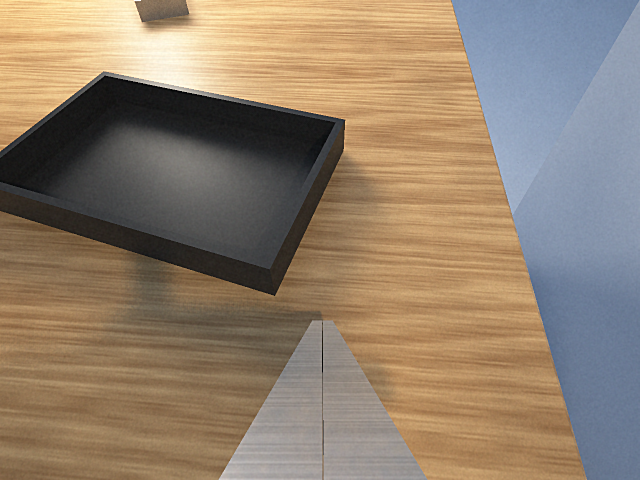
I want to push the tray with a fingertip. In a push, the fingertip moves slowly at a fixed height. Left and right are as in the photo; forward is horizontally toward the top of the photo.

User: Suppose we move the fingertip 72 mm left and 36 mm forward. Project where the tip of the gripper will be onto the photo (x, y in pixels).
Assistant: [159, 254]

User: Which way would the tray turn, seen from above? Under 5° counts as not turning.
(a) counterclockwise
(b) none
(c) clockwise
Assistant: b
